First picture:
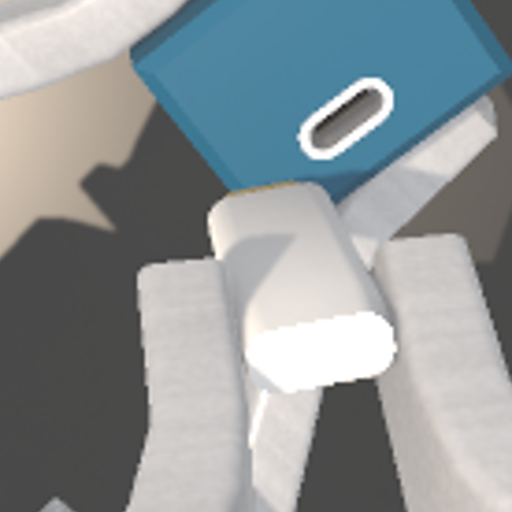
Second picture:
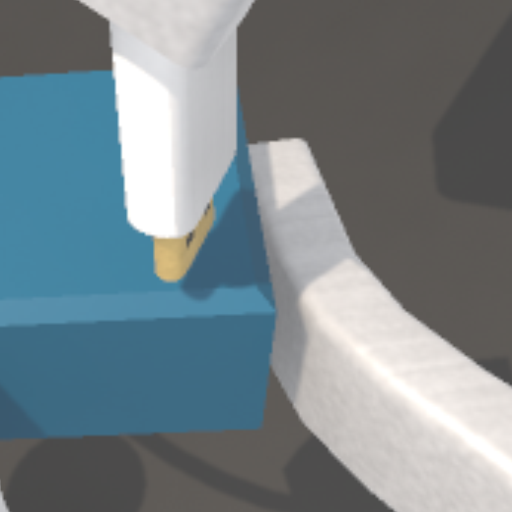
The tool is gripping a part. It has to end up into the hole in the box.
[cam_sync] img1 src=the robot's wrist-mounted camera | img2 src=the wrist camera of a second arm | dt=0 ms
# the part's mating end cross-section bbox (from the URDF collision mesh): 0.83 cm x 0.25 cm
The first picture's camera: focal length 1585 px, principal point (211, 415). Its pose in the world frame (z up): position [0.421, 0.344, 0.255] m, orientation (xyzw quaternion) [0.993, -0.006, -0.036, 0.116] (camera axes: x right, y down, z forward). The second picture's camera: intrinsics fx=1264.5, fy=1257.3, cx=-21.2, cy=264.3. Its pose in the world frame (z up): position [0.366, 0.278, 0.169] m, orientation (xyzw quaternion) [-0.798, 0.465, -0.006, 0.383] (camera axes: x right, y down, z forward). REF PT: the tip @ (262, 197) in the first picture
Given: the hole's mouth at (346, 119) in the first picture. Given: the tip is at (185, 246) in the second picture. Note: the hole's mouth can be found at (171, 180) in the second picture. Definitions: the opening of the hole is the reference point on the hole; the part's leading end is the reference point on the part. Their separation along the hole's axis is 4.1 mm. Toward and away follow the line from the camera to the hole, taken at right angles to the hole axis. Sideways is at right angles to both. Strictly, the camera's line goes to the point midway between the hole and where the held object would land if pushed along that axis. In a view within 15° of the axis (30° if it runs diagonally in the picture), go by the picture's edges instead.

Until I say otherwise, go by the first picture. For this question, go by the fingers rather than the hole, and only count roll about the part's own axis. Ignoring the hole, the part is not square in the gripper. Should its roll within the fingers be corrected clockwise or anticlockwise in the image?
Clockwise
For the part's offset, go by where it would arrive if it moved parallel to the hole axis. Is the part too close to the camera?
No.
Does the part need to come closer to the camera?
Yes.
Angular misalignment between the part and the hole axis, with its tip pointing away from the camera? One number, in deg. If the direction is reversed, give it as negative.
+3.2
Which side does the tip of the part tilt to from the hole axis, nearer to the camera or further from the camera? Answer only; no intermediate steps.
Further
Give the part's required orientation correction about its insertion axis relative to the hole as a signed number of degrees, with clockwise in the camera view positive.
-27.3°
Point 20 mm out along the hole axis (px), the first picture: (378, 176)
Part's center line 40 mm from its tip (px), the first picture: (310, 325)
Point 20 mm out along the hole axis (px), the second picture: (175, 2)
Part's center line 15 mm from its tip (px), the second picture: (179, 108)
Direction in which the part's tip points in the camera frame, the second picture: [0.15, 0.66, 0.74]
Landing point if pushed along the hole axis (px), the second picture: (183, 277)
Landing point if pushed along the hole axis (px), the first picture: (258, 185)
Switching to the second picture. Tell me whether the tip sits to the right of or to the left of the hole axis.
Right
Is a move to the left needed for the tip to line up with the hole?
Yes
